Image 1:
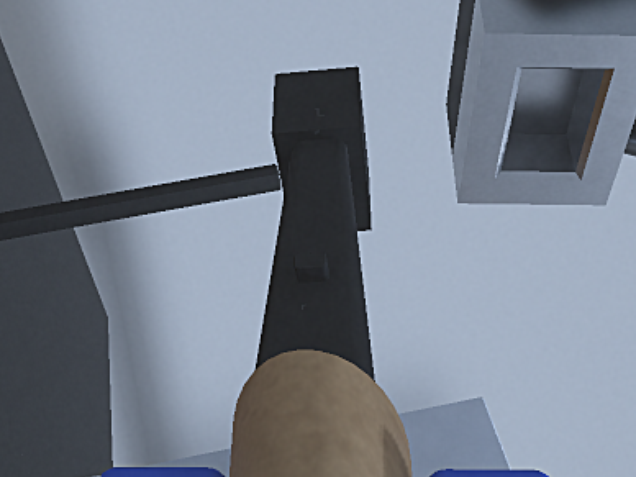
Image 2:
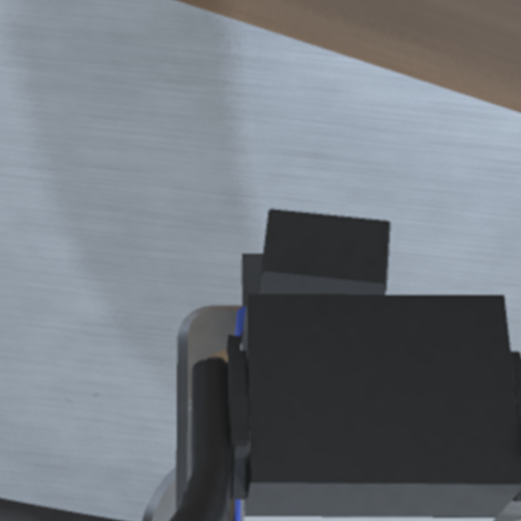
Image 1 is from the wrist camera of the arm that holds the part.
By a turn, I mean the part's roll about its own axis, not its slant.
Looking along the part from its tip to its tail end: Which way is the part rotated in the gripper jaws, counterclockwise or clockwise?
clockwise

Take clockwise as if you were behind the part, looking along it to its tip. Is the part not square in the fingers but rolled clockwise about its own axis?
no

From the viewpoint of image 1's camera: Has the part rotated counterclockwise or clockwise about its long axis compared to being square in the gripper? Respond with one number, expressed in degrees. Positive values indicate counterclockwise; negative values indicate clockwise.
7
